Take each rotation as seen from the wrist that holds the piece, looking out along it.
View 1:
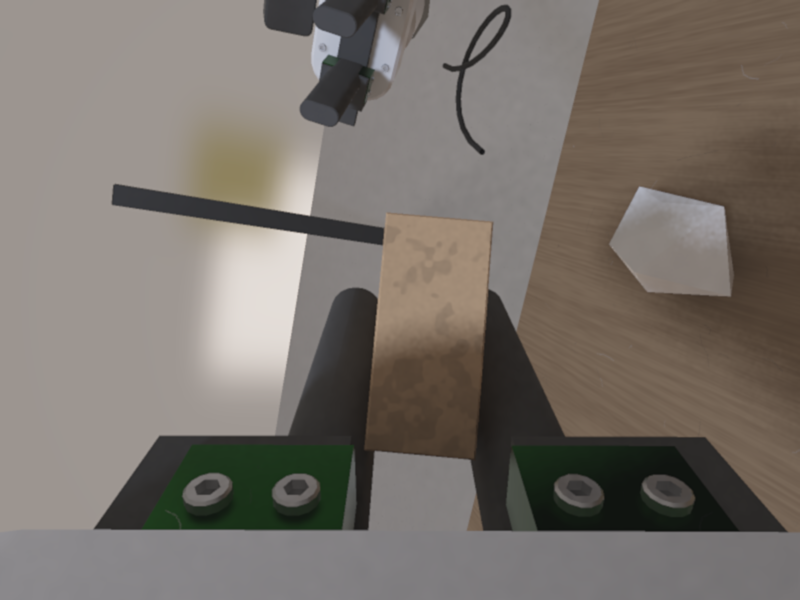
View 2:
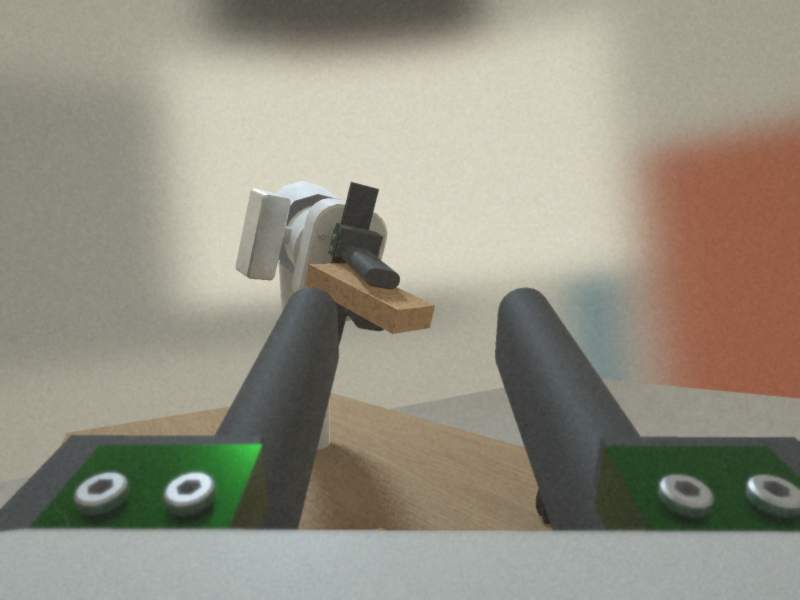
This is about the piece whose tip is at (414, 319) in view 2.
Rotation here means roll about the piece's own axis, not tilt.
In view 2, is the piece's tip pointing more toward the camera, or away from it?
Toward
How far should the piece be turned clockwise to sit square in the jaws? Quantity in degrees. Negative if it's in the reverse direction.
-5.0
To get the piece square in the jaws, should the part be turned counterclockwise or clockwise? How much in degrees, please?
Counterclockwise, 5.0°
